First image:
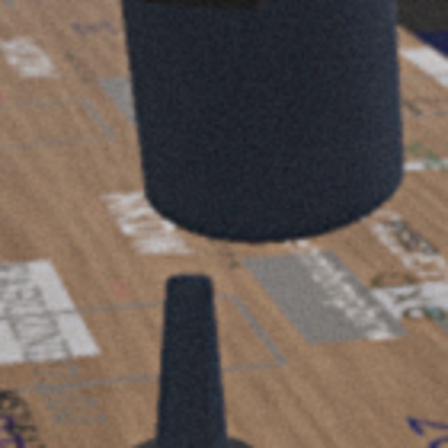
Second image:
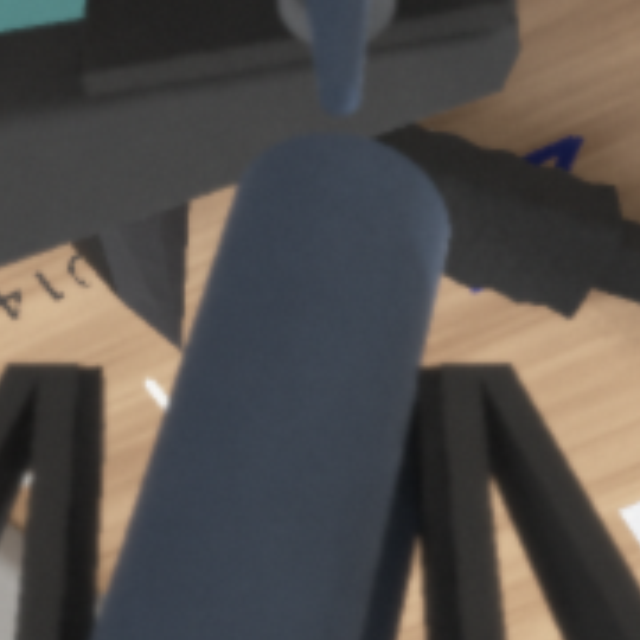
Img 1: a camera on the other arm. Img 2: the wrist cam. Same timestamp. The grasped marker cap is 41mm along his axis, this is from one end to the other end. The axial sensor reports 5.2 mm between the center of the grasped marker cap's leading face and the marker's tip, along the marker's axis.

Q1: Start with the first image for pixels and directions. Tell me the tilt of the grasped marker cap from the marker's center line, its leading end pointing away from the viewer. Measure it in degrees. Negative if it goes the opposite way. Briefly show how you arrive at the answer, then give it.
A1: If it were straight, the grasped marker cap would be seen about 70° from end-on
It's seen about 61° from end-on
Its rear end leans 70 - 61 = 9° toward the viewer, so its leading end points away from the viewer
Answer: 9
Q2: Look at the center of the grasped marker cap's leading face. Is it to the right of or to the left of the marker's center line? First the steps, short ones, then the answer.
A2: Leading end at [274, 180], marker at [189, 281]
Gap along the axis ≈ 5.2 mm
Pushed straight on, it lands at [274, 288]
Its miss has a component of 85.5 px to the right
Scale that way ≈ 22.14 px/mm
Offset = 85.5 / 22.14 = 3.9 mm
Answer: right
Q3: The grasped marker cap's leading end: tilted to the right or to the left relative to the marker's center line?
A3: right
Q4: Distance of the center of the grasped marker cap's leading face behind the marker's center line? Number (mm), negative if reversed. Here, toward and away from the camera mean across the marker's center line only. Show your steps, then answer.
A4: The first image: leading end at [274, 180], marker at [189, 281]
The second image: leading end at [341, 219], marker at [339, 99]
Let g be the gap along the axis, d the offset away from the first image's camera, and s the offset to the right in the first image
s ≈ 3.9 mm
In the first image it looks 4.4 mm out along the axis: 0.93 g + 0.38 d - 0.01 s = 4.4
In the second image it looks -0.1 mm across the axis (right is positive): 0.98 d + 0.21 s = -0.1
Solving: g = 5.2 mm, d = -0.9 mm
Answer: -0.9
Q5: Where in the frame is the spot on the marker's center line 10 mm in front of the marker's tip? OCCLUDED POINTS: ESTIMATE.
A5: [185, 70]
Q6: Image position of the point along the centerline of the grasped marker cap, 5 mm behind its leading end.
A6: [265, 78]
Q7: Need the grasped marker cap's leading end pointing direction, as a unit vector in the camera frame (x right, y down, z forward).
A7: [0.08, 0.86, 0.50]
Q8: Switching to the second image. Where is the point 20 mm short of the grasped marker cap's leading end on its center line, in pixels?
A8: [273, 467]
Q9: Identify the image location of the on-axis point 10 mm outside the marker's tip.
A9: [343, 218]
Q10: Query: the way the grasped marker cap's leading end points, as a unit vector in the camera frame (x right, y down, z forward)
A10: [0.19, -0.58, 0.79]
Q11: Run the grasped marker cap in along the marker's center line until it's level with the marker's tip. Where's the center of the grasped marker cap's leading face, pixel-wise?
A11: [339, 158]
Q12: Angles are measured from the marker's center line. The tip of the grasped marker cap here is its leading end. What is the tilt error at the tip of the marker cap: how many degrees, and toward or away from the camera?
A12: 3° away from the camera
